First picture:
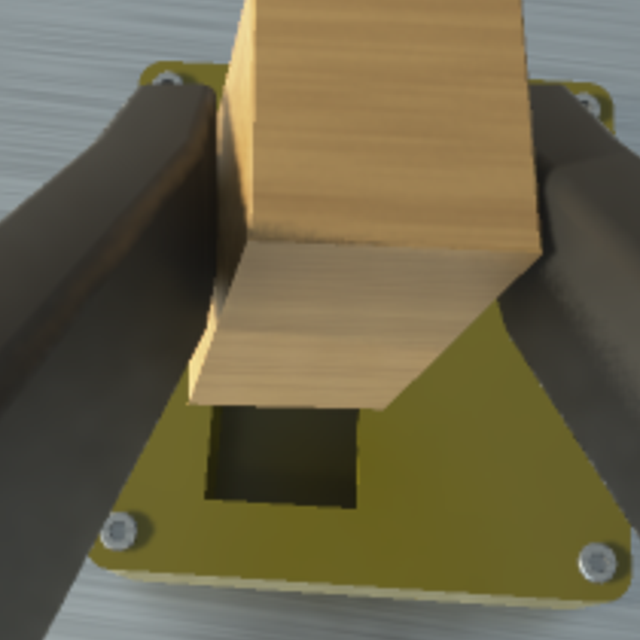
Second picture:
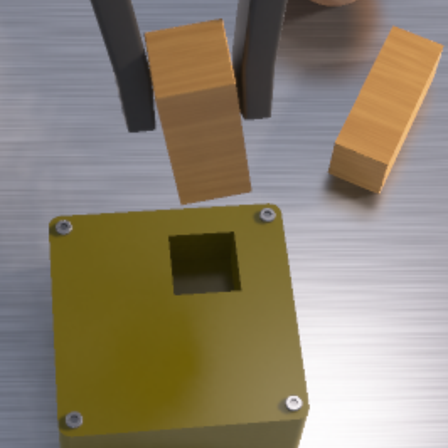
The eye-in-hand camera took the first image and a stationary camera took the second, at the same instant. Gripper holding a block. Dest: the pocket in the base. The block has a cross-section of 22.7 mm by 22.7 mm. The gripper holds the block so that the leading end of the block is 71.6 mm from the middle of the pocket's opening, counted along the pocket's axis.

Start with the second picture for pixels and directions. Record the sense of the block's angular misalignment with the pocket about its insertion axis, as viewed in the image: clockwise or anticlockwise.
anticlockwise
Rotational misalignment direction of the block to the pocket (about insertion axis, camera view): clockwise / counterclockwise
counterclockwise
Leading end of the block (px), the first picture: (287, 308)
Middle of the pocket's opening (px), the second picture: (204, 263)
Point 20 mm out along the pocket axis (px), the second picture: (207, 236)
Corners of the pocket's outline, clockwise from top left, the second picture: (168, 235), (234, 231), (241, 290), (174, 295)
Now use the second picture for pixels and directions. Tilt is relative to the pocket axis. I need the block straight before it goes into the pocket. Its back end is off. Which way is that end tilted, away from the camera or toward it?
Toward the camera.
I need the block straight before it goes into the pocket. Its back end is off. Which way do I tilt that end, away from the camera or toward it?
Away from the camera.
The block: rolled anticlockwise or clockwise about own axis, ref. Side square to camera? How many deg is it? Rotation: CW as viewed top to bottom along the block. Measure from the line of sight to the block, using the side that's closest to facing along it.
1° clockwise
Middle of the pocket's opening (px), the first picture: (285, 424)
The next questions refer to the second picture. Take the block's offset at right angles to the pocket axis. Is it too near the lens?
Yes
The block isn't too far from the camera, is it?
No, it isn't.
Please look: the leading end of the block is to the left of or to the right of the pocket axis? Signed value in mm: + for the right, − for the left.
-1.3
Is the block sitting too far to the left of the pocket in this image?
Yes
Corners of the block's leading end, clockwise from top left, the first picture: (194, 211), (378, 219), (383, 409), (187, 404)
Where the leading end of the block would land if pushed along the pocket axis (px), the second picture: (199, 271)
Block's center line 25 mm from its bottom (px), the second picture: (203, 129)
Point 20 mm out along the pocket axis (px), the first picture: (281, 405)
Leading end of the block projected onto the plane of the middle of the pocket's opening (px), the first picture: (298, 403)
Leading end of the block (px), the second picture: (210, 168)
